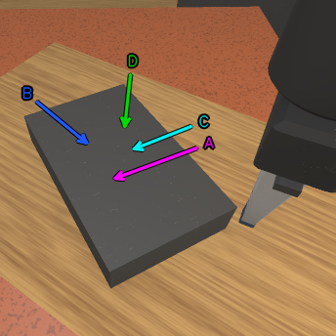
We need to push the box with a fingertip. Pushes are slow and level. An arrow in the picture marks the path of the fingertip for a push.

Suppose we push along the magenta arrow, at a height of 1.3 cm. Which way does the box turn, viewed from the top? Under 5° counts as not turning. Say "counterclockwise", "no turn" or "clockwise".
clockwise
